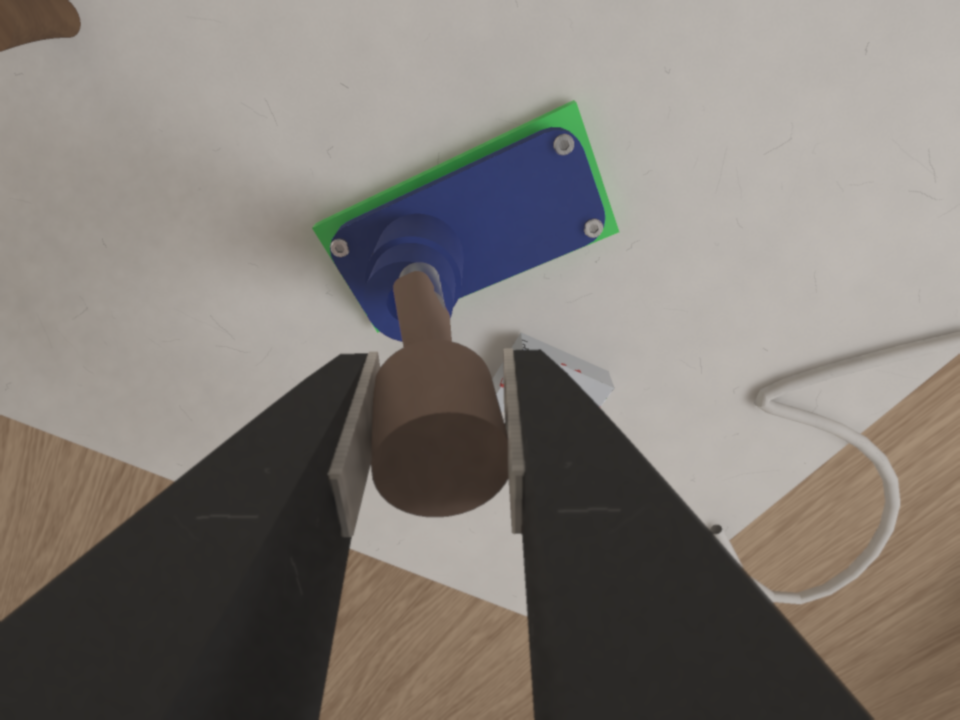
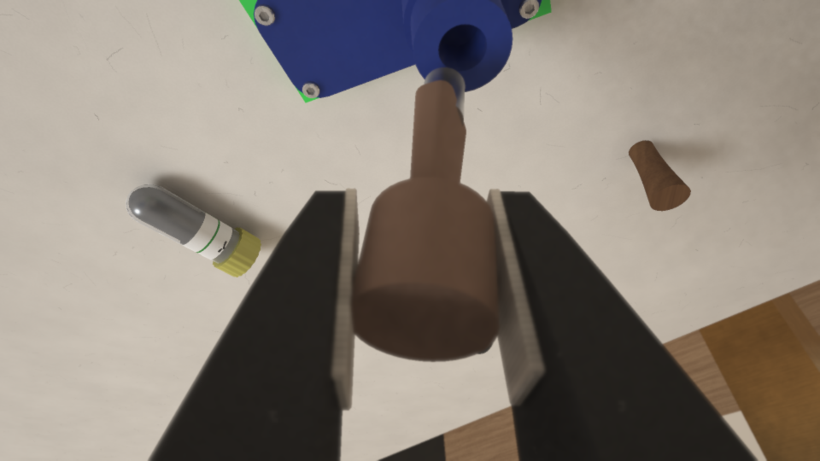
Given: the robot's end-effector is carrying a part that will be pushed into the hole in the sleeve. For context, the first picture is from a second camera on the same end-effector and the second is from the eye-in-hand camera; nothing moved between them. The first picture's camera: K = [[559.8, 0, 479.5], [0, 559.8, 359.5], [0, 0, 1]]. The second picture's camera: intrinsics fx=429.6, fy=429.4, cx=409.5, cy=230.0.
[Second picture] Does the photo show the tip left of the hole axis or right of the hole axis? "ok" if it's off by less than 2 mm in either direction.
left
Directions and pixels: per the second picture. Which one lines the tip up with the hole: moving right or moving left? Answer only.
right
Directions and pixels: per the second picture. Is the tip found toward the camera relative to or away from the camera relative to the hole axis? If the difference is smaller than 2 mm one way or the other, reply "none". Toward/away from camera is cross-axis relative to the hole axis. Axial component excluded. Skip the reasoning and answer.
away
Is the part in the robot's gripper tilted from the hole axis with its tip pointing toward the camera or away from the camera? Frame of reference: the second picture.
away
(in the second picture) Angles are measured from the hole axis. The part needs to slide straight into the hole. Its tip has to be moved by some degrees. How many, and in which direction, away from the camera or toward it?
4.3 degrees, toward the camera.
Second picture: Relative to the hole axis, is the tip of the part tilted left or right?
right
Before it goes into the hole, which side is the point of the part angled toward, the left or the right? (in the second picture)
It's angled toward the right.
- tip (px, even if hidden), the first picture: [419, 280]
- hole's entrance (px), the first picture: [408, 303]
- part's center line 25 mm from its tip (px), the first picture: [425, 324]
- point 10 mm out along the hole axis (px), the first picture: [404, 319]
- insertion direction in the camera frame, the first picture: [0.00, -0.52, 0.85]
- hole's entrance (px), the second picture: [462, 48]
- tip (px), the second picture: [444, 85]
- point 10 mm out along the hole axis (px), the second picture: [467, 68]
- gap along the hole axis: 3.6 mm
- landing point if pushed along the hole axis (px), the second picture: [443, 78]
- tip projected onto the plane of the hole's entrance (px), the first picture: [420, 275]
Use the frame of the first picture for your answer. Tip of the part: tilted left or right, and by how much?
Left by 8.4°
